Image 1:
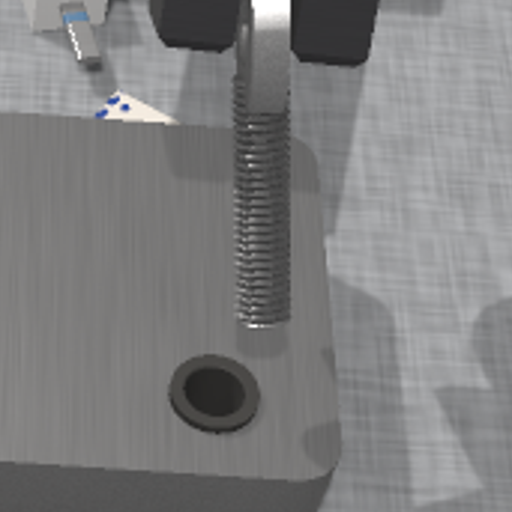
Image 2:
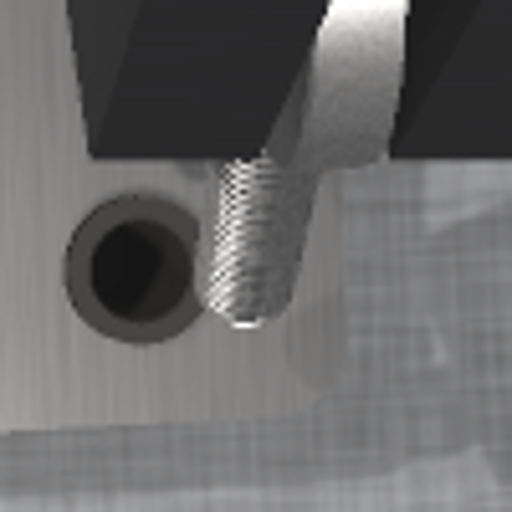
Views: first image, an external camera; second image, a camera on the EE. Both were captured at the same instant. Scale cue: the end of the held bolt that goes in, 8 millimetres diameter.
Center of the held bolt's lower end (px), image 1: [263, 320]
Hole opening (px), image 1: [215, 390]
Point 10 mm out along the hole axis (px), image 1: [227, 350]
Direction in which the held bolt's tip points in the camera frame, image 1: [0.08, 0.90, 0.43]
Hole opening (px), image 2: [141, 270]
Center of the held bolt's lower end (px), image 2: [243, 285]
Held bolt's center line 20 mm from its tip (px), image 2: [266, 153]
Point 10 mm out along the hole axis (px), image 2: [171, 277]
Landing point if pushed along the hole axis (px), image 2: [181, 272]
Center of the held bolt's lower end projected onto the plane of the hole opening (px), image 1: [239, 393]
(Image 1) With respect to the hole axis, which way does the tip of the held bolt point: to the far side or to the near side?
Near side
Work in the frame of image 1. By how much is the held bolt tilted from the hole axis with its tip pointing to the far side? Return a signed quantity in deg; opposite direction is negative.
-29
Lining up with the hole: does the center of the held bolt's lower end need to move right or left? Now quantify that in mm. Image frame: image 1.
Left, 4 mm
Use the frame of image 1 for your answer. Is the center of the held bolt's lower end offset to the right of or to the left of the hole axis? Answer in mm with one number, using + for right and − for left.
4
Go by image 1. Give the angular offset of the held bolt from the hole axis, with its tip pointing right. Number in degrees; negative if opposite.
17
